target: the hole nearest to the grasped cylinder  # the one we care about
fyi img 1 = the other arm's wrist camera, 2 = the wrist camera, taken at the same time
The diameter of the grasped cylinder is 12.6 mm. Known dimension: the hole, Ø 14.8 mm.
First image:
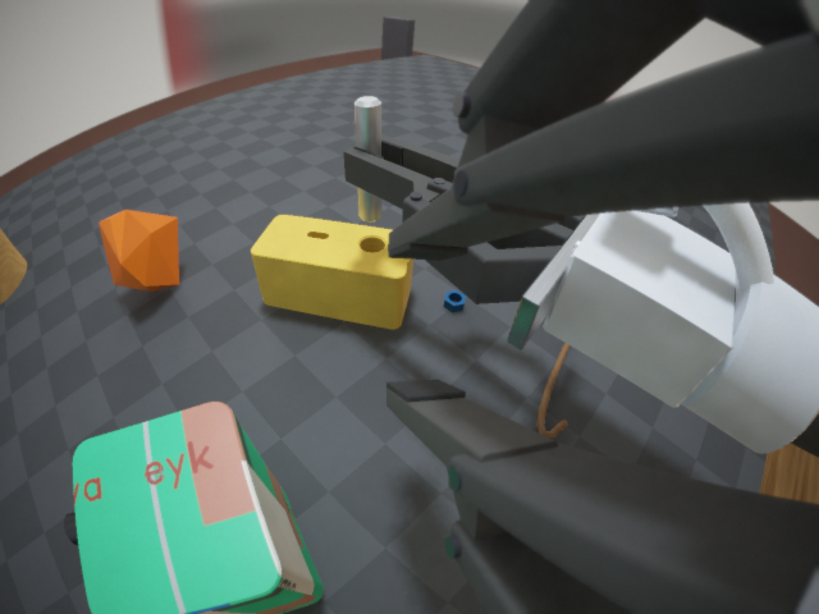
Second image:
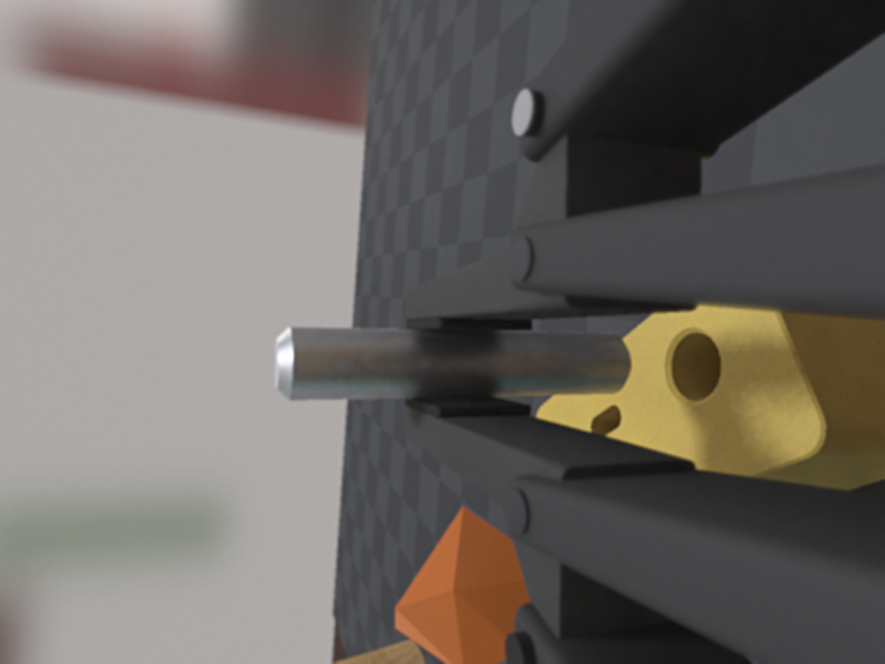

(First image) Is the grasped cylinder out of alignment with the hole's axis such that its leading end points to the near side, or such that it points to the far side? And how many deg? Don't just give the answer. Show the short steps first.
Leading end at (370, 217)
50 mm back along its center line: (368, 134)
If it were straight, that would be at (372, 134)
The difference has a component of 0.6 px to the near side
At about 0.74 px/mm, that's 0.6 / 0.74 = 0.8 mm
Its tail end leans asin(0.8 / 50) = 1° that way, so its leading end points to the far side
Answer: Far side, 1°

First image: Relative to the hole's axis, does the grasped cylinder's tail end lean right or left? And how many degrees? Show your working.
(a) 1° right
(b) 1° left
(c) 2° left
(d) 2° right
Leading end at (370, 217)
50 mm back along its center line: (368, 134)
If it were straight, that would be at (372, 134)
The difference has a component of 3.9 px left
At about 2.06 px/mm, that's 3.9 / 2.06 = 1.9 mm
Its tail end leans asin(1.9 / 50) = 2° that way, so its leading end points right
Answer: c

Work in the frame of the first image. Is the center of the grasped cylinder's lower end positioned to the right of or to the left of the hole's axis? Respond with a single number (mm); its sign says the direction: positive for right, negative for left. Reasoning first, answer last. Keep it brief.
Leading end at (370, 217), hole at (372, 243)
Gap along the axis ≈ 17.4 mm
Pushed straight in, it lands at (370, 242)
Its miss has a component of 1.9 px left
Scale that way ≈ 1.72 px/mm
Offset = 1.9 / 1.72 = 1.1 mm
Answer: -1.1

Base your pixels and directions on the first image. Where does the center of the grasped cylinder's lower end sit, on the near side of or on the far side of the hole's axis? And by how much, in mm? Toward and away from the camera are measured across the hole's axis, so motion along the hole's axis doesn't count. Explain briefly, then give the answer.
The first image: leading end at (370, 217), hole at (372, 243)
The second image: leading end at (619, 363), hole at (691, 366)
Let g be the gap along the axis, d the offset away from the first image's camera, and s the offset to the right in the first image
s ≈ -1.1 mm
In the first image it looks 14.4 mm out along the axis: 0.79 g + 0.61 d = 14.4
In the second image it looks 0.1 mm across the axis (down is positive): -0.75 d - 0.67 s = 0.1
Solving: g = 17.6 mm, d = 0.8 mm
Answer: Far side, 0.8 mm
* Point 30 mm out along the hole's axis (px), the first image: (373, 199)
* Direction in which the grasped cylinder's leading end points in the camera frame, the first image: [-0.03, 0.67, 0.74]
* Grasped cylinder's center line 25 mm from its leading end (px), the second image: (509, 363)
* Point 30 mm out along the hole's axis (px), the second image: (570, 361)
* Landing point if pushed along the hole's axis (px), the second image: (686, 366)
